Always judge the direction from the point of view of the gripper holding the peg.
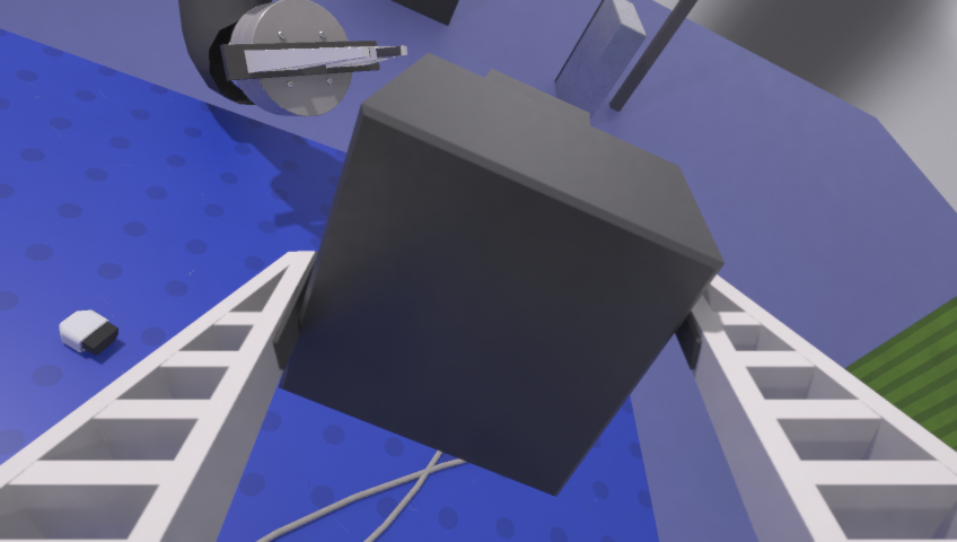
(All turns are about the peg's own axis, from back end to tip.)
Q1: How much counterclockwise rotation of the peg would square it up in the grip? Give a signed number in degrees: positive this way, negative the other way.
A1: +22
